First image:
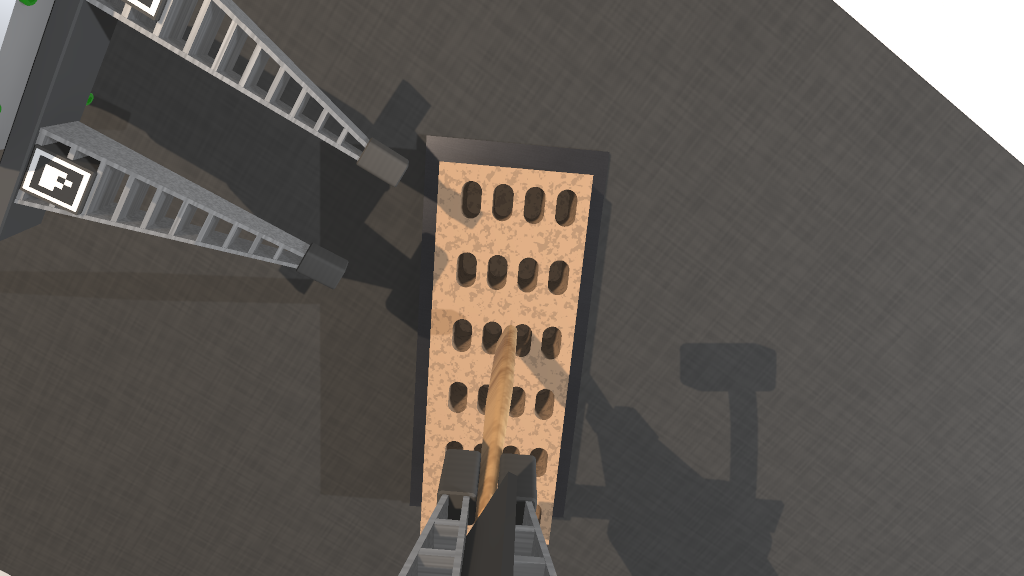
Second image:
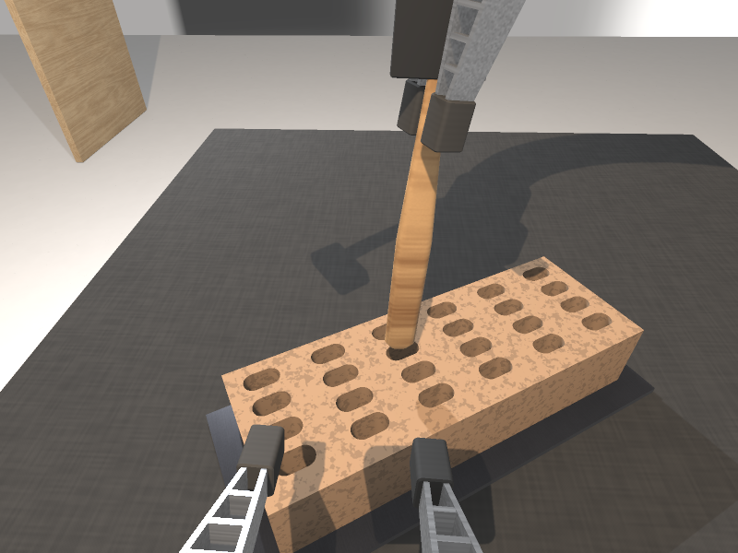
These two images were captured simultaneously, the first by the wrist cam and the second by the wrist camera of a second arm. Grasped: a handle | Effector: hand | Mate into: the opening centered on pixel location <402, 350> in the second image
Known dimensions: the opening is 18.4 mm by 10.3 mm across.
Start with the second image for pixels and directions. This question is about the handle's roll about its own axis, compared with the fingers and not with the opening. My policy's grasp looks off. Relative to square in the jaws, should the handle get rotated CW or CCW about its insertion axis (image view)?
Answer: CCW

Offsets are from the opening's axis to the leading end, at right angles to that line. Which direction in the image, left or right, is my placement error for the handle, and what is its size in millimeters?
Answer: Left, 2 mm

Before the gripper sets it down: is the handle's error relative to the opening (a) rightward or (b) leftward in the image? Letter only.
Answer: b

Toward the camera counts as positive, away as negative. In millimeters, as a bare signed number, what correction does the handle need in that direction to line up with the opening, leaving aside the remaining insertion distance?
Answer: -11

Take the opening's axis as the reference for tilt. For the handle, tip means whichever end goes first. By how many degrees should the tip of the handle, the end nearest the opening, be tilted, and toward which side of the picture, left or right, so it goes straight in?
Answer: 4° to the right

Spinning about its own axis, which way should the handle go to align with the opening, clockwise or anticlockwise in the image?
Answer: It should go anticlockwise.
